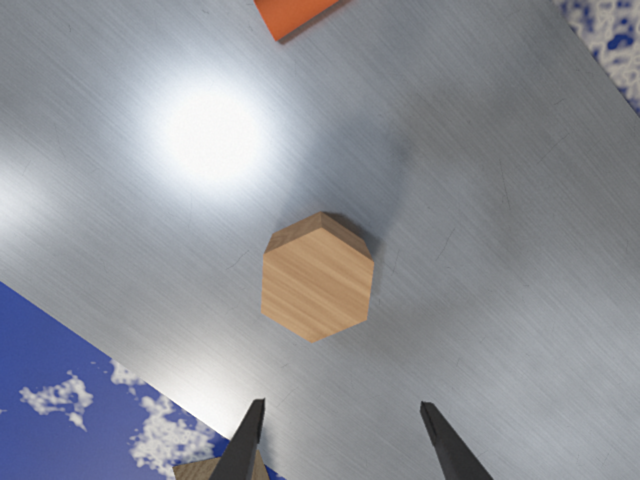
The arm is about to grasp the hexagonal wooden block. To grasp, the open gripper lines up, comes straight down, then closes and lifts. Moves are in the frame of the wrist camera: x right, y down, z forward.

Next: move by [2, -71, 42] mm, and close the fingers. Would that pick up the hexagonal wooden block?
No.
